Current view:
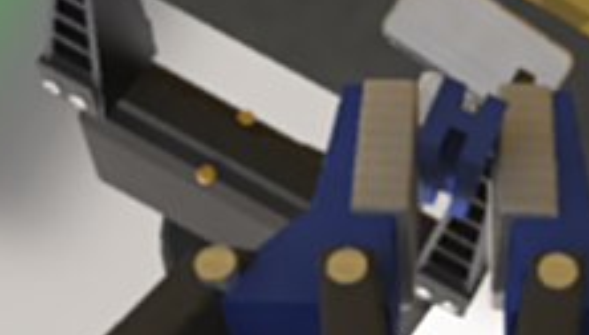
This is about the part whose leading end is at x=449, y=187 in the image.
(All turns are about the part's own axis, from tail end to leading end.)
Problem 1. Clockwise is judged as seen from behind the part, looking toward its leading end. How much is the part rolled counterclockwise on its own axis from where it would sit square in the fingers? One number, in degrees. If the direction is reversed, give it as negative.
-22
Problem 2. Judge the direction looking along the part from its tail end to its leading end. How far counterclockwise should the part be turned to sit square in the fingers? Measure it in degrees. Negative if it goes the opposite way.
22
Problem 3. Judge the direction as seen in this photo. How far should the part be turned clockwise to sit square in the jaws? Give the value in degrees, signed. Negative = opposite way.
-22
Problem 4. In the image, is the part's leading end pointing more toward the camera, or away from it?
Away
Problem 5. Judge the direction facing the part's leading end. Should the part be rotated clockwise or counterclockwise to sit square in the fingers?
Clockwise
